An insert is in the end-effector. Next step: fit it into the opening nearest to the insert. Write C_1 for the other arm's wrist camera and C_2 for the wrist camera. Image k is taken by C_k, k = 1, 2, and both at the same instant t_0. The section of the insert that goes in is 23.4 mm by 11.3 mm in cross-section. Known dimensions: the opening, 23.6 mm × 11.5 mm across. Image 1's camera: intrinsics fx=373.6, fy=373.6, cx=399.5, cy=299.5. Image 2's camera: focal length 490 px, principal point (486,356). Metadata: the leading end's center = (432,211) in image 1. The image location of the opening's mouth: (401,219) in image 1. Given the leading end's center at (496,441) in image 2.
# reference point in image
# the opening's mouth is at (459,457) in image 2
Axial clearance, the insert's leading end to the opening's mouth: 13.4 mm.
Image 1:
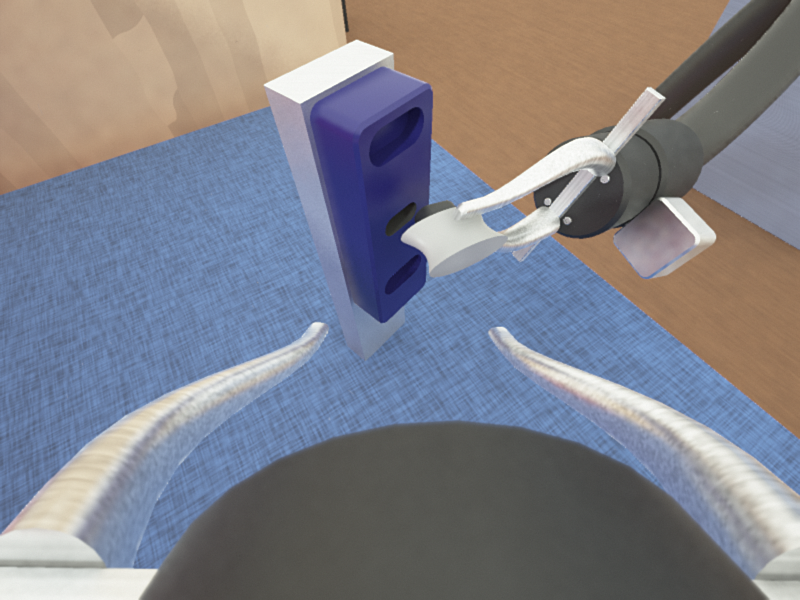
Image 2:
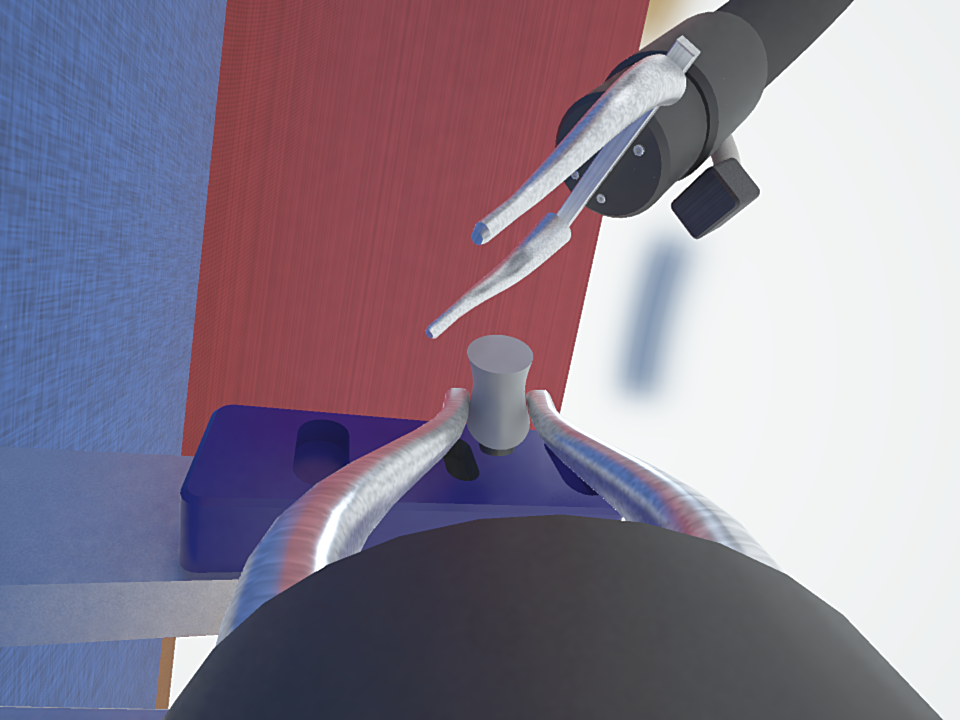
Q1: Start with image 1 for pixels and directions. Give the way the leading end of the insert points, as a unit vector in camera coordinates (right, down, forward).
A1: [-0.56, -0.76, 0.33]
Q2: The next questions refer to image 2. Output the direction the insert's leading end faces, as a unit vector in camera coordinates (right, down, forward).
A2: [-0.03, 0.97, 0.24]
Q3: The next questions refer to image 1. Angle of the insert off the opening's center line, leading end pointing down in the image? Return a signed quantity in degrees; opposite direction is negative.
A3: -17.1
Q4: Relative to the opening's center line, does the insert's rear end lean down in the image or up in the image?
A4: Down
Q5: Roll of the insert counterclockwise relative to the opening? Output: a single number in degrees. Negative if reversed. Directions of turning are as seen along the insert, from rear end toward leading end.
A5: -16.2
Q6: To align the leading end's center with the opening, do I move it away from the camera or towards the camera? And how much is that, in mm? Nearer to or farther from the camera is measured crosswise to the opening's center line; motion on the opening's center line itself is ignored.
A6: Away, 1 mm
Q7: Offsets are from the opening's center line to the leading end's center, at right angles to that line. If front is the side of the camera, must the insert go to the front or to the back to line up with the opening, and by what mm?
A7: To the back, 1 mm.
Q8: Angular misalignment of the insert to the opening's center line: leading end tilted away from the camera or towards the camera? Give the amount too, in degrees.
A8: Away, 0.7°
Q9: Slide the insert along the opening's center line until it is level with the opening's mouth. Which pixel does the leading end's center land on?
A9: (411,199)
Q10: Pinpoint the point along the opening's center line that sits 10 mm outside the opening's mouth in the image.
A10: (416,228)
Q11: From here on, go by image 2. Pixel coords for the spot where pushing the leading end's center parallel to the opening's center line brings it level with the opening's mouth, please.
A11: (485,473)
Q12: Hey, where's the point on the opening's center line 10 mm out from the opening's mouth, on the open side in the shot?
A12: (466,433)
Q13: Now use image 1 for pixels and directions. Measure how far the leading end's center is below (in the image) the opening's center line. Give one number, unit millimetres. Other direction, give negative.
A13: -11
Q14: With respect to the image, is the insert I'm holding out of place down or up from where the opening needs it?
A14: up
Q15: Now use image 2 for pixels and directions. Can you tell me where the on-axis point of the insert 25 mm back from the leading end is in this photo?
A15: (499,366)
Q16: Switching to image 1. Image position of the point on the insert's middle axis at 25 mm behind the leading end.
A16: (464,248)
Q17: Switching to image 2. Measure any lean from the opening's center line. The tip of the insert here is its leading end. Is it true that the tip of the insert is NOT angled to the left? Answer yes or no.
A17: yes
